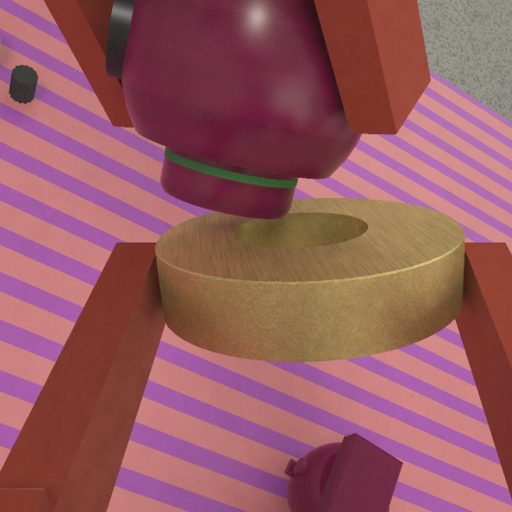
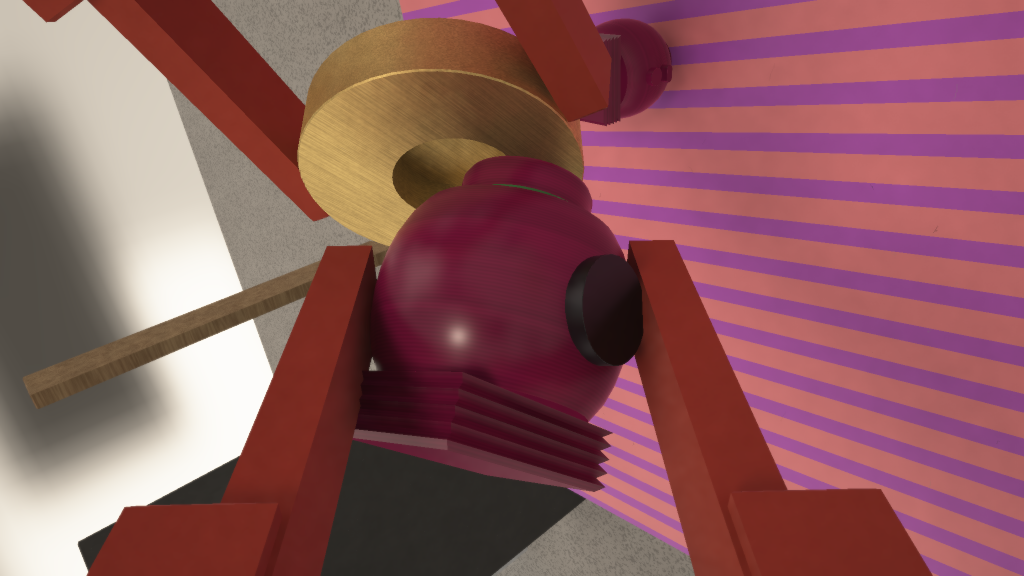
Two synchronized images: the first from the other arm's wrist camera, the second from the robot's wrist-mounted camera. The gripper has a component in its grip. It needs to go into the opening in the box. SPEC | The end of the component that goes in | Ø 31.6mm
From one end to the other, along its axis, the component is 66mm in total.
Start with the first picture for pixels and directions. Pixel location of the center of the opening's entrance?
(300, 228)

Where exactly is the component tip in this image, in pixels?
(225, 200)

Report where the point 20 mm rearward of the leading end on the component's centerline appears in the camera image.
(242, 117)

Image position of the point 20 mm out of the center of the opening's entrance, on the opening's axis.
(296, 143)

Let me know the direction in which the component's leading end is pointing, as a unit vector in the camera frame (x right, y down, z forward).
[-0.24, 0.93, 0.27]

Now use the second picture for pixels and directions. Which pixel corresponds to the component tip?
(528, 188)

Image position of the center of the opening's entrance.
(456, 181)

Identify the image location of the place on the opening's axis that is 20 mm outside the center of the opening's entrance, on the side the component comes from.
(454, 248)

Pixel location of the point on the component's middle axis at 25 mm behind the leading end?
(508, 284)

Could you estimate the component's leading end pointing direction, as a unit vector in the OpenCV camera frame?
[0.19, -0.93, 0.32]

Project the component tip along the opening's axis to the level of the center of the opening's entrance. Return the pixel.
(527, 167)

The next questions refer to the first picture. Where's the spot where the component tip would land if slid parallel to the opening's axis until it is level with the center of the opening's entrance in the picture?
(227, 226)

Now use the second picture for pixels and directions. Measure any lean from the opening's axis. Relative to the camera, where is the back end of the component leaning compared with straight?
Away from the camera

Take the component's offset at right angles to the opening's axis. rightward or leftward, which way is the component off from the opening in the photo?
rightward

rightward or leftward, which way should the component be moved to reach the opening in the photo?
leftward

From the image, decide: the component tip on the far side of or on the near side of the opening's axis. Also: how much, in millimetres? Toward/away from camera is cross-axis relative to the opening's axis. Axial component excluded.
Near side, 5 mm

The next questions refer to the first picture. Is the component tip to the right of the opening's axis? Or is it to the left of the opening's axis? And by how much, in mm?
Left, 17 mm
